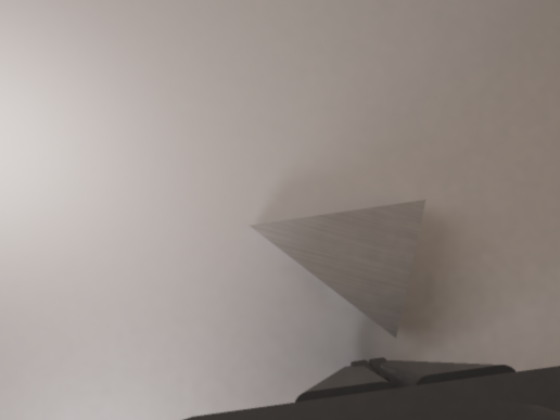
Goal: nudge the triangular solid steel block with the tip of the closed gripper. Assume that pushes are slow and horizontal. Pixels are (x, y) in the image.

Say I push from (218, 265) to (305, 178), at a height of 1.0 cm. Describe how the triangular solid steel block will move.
It slides, and turns clockwise by about 60° (seen from above).
